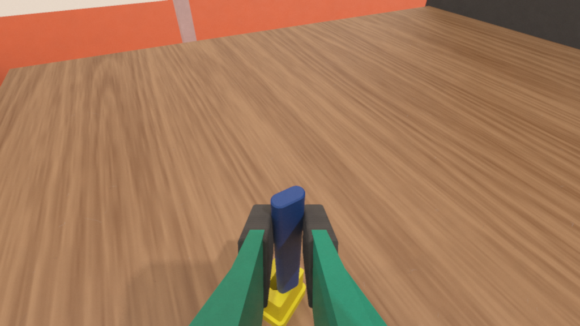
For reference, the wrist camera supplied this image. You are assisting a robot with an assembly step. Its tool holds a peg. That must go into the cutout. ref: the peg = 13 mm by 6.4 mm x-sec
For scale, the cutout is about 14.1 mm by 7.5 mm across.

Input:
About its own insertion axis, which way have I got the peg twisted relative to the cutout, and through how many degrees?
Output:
Clockwise, through 27 degrees.

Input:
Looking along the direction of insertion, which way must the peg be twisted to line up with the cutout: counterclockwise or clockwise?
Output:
counterclockwise

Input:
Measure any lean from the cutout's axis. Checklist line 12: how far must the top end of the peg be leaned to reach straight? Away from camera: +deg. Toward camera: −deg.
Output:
6°

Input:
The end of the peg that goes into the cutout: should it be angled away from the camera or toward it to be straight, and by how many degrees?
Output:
Toward the camera, 6°

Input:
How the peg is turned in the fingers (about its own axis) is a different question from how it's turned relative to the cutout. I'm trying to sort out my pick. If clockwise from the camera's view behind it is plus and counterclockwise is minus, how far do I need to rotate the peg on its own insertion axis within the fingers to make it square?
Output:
30°

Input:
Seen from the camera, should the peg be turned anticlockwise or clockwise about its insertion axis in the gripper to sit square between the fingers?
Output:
Clockwise

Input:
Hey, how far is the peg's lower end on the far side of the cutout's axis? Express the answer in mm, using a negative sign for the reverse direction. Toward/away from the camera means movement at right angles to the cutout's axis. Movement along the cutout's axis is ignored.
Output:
-4
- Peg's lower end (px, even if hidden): (288, 285)
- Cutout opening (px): (278, 279)
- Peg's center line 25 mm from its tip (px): (288, 267)
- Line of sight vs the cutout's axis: 27 deg
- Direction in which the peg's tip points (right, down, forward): [0.00, 0.67, 0.74]
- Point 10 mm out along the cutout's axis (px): (278, 270)
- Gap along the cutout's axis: 2 mm
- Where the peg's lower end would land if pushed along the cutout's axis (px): (288, 286)
